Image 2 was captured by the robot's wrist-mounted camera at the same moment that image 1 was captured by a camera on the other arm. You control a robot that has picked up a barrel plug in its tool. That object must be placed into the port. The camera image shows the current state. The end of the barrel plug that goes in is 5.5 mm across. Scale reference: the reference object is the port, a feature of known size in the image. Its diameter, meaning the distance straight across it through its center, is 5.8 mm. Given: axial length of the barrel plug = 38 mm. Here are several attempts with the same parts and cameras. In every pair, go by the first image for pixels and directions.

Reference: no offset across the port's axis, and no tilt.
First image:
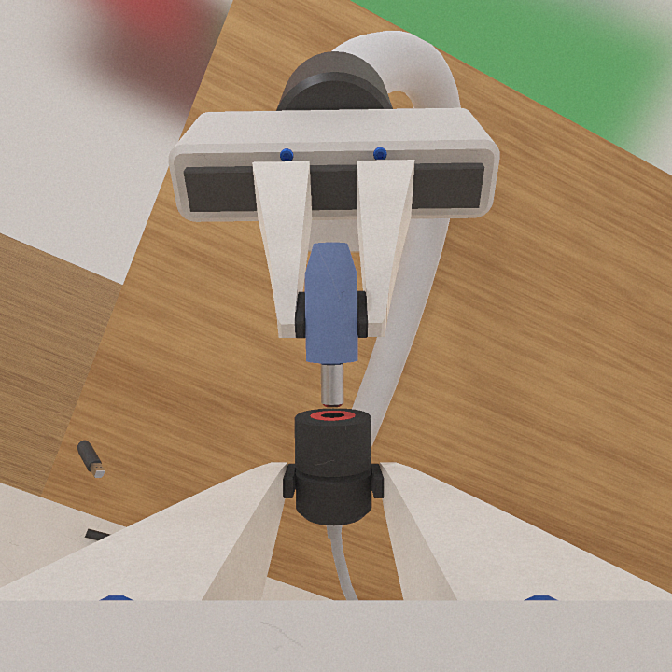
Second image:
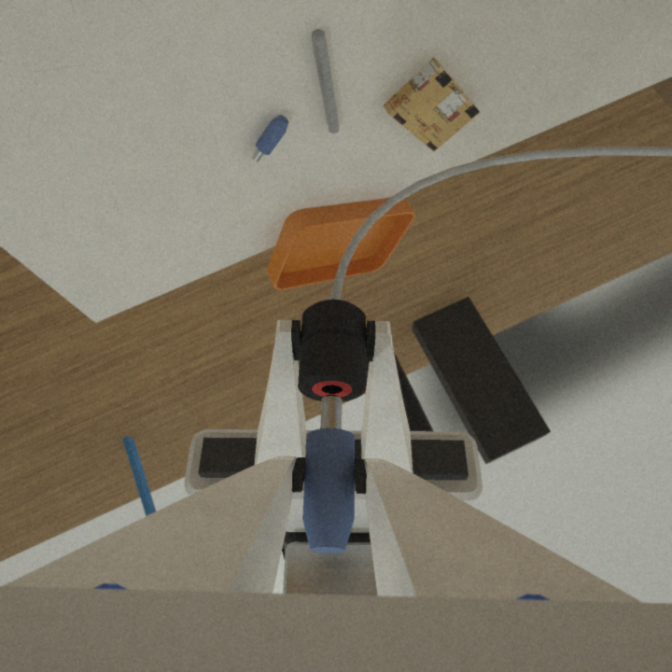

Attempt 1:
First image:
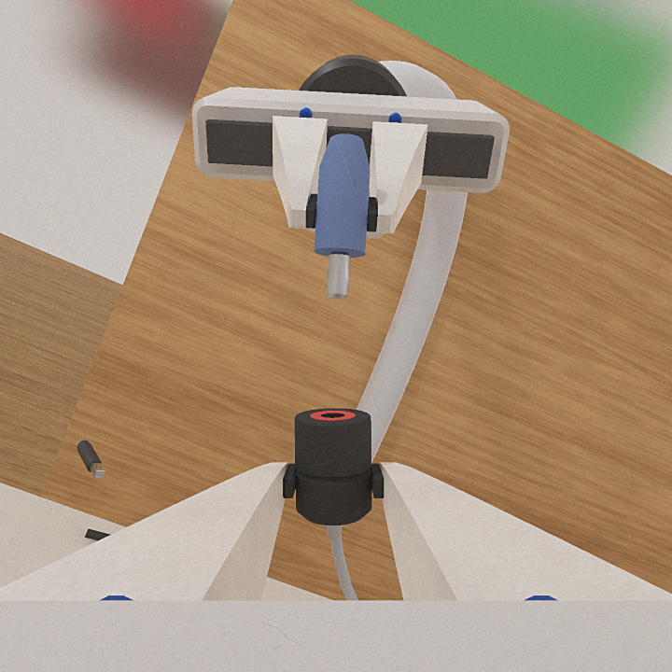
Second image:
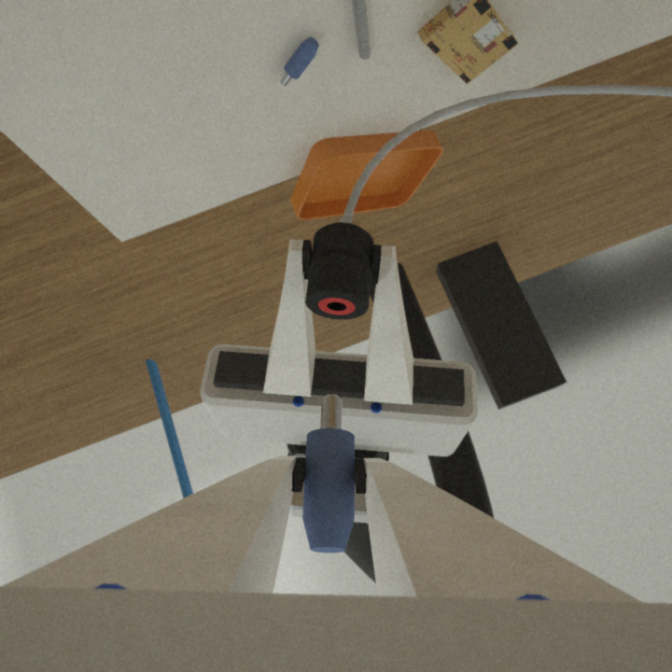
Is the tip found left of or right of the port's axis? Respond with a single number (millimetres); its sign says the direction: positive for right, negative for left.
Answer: 1.3
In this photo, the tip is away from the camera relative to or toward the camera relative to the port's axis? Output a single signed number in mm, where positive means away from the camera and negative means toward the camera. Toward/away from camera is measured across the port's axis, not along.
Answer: 2.0
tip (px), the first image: (336, 298)
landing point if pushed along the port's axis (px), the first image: (338, 413)
